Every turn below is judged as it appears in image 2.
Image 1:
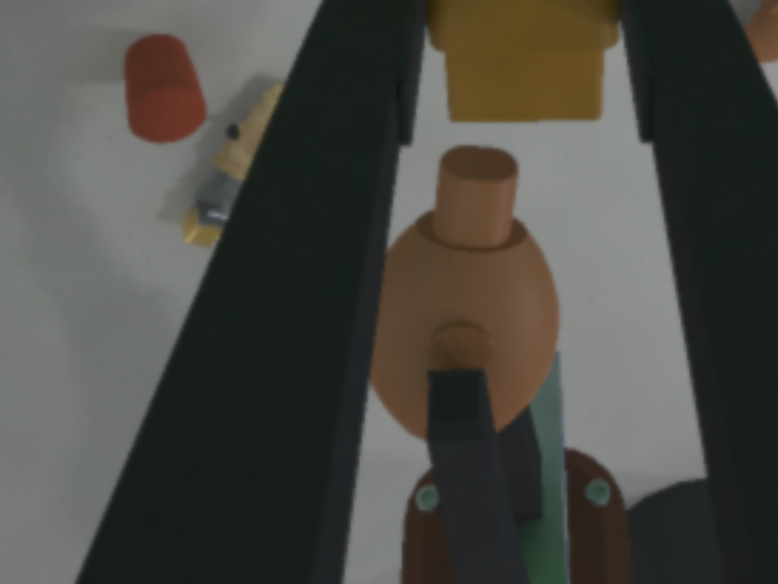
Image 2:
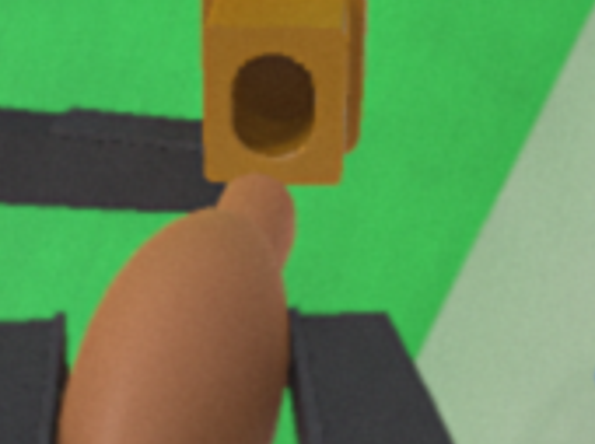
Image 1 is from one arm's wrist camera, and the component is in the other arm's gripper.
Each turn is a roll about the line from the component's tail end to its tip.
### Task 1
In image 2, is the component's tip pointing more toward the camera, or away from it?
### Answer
Away
